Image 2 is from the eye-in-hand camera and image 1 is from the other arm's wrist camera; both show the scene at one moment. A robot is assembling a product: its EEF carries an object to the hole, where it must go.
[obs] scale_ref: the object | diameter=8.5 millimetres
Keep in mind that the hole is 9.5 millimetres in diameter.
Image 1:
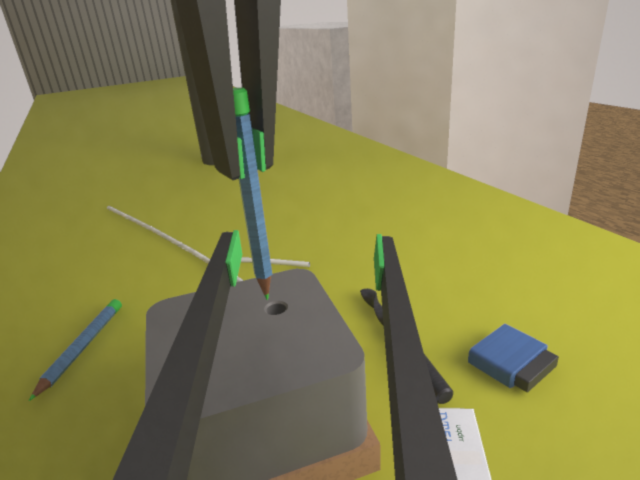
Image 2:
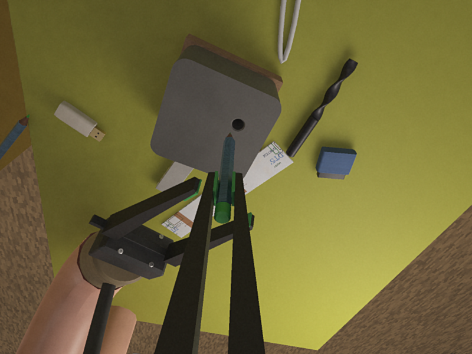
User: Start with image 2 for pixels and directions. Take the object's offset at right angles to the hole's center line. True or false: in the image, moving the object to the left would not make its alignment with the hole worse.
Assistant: False
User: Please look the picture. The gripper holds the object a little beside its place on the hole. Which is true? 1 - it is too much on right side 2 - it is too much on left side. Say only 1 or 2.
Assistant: 2
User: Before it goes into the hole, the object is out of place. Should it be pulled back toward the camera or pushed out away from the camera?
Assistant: Pulled back
